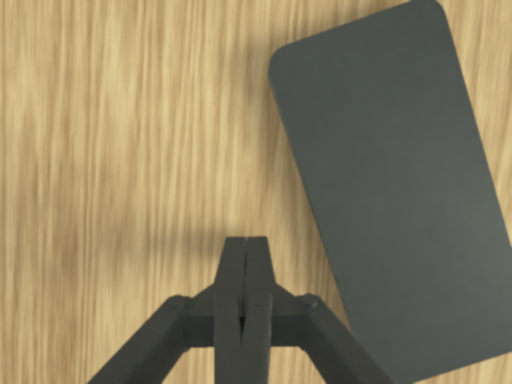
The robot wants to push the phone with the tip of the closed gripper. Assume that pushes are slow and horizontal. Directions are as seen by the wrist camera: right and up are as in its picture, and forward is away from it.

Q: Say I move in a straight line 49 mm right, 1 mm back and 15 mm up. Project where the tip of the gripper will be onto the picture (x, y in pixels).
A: [362, 214]

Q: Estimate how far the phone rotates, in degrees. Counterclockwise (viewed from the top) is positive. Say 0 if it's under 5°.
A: 0

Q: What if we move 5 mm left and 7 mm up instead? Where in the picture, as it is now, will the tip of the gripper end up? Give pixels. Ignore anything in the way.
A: [236, 233]

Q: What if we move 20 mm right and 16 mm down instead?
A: [292, 287]

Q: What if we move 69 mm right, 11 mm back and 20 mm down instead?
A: [421, 306]
